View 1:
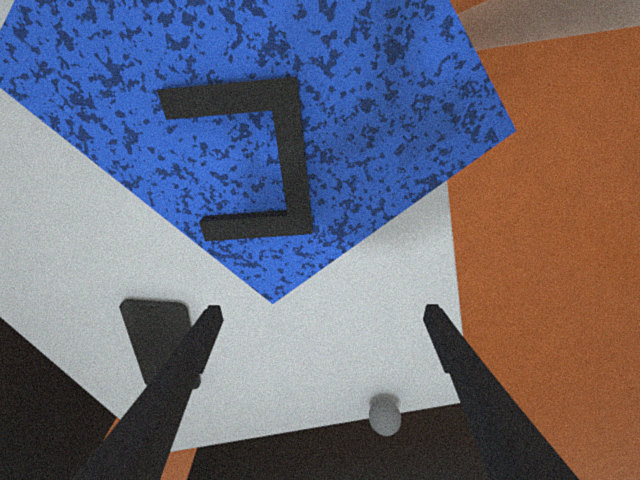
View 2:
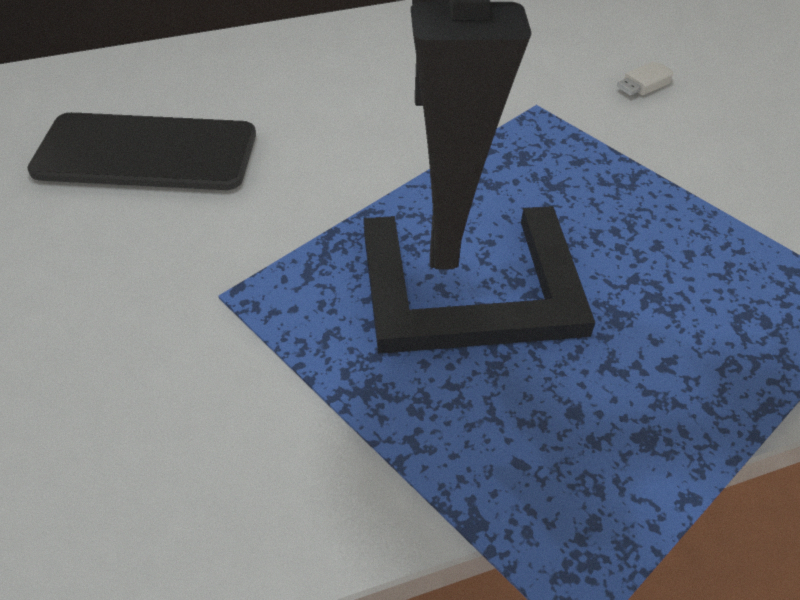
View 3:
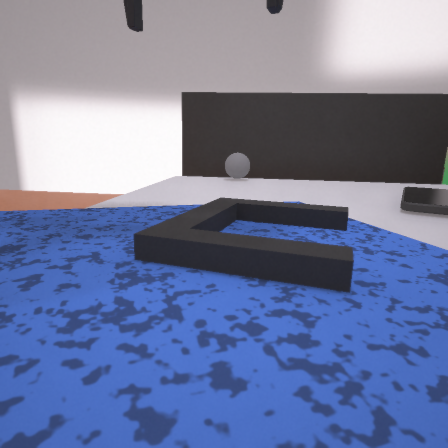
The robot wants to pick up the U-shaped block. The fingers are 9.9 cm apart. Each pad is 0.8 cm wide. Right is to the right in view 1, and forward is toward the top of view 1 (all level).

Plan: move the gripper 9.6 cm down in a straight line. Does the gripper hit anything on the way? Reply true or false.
false
